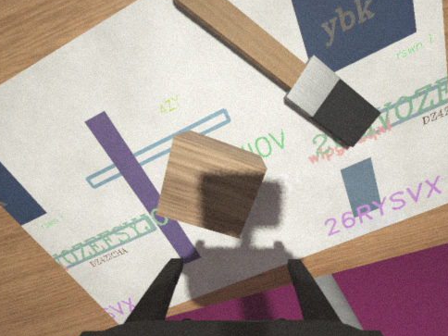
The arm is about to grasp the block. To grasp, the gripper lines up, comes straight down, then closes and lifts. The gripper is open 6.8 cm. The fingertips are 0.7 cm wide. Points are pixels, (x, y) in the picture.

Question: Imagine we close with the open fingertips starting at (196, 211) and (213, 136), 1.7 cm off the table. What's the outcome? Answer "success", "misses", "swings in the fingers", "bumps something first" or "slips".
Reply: success
